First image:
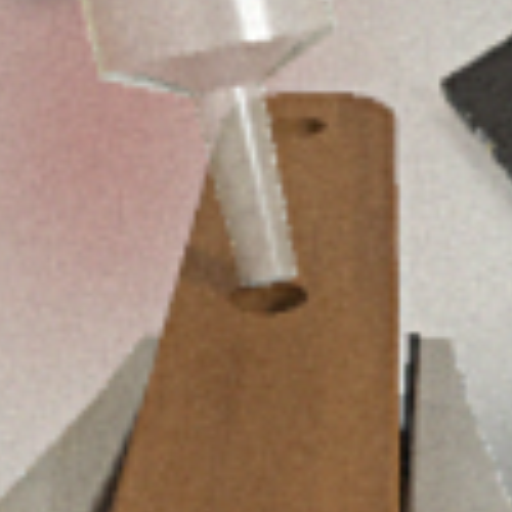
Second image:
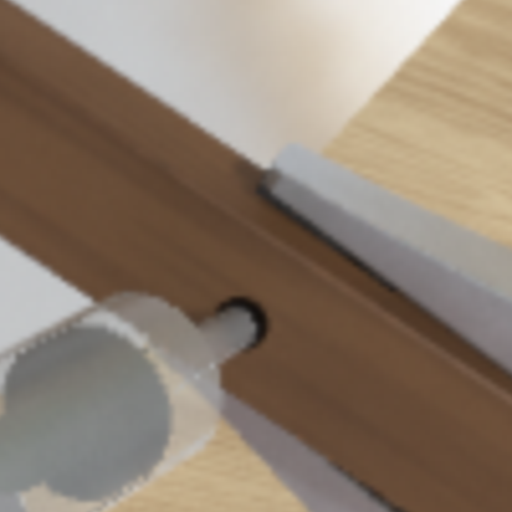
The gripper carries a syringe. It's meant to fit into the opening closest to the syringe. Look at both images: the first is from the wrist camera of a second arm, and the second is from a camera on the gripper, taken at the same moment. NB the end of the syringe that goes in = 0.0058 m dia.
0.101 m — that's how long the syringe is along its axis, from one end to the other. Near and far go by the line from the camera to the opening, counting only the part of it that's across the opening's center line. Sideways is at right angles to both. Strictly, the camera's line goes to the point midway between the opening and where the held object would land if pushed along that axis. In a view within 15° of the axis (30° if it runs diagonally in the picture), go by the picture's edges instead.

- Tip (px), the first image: (269, 280)
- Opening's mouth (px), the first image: (268, 297)
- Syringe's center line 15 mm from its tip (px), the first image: (229, 102)
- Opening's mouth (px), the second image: (240, 324)
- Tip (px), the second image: (238, 326)
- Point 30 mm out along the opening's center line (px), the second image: (186, 426)
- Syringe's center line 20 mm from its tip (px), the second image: (139, 382)
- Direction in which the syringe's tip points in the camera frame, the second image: [0.66, -0.38, 0.65]
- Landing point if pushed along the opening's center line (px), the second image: (240, 322)
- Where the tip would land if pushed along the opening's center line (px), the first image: (270, 296)
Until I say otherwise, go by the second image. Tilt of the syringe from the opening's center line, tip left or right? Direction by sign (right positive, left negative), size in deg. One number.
+19
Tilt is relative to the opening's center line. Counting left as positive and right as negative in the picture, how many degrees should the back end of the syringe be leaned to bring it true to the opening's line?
-19°
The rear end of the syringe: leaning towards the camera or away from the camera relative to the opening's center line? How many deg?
Away, 9°
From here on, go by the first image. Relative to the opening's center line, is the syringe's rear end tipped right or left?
Left
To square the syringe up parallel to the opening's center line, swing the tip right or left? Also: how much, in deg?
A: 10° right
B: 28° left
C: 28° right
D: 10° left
D
